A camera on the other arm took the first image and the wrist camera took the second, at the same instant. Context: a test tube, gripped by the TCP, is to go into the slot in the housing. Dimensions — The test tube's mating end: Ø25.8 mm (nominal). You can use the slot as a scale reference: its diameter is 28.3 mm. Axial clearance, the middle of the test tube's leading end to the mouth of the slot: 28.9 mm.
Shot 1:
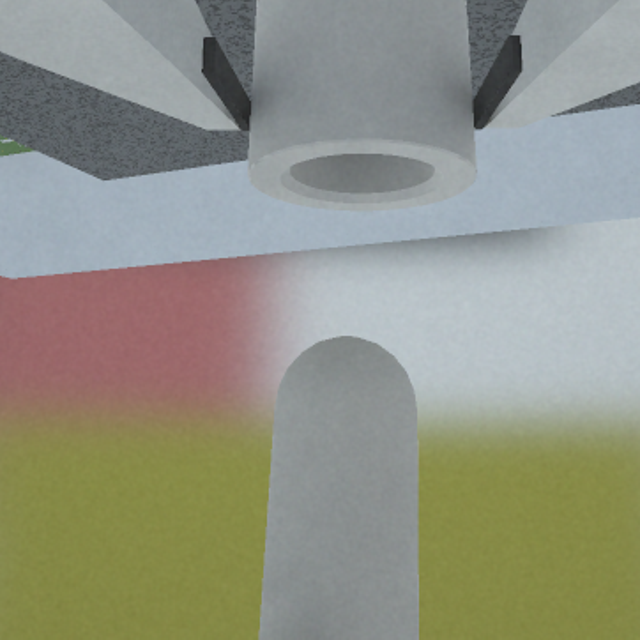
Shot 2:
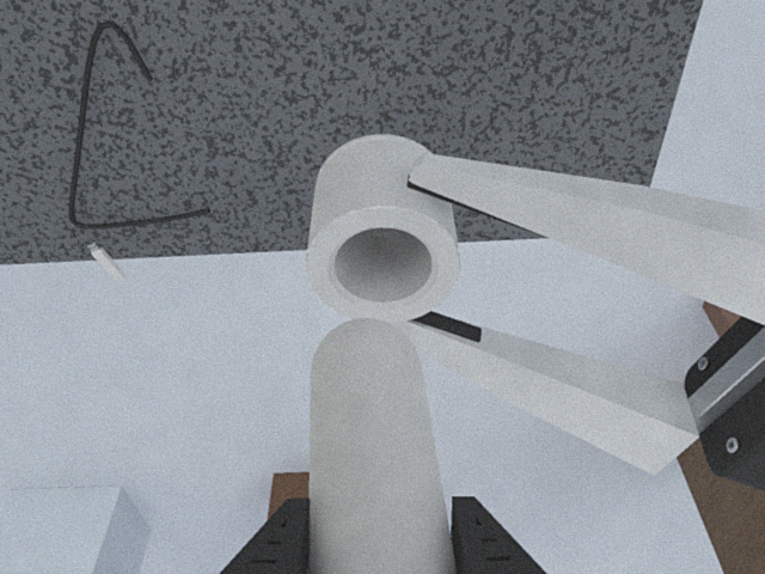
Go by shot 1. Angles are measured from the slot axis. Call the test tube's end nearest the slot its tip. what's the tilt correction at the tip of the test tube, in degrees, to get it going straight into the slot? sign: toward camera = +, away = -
+4°

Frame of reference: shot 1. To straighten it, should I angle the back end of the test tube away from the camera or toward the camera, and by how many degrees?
Away from the camera, 4 degrees

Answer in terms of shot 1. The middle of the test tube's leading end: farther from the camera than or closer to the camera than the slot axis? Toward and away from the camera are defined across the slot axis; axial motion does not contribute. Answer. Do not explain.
farther

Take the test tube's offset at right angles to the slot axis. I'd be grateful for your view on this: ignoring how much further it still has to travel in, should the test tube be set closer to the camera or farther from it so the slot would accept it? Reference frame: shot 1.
closer

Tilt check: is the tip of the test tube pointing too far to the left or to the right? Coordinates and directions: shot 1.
right
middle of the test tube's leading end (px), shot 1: (348, 338)
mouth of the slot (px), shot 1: (362, 180)
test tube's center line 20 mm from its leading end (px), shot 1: (344, 454)
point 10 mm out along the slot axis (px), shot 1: (362, 231)
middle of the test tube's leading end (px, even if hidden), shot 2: (363, 334)
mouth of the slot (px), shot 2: (383, 270)
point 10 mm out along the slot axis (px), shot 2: (383, 294)
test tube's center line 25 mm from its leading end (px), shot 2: (369, 418)
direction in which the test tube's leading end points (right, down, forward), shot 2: [-0.08, -0.67, 0.74]
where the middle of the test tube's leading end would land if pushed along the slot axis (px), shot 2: (364, 258)
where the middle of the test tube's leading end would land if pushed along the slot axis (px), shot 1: (348, 190)
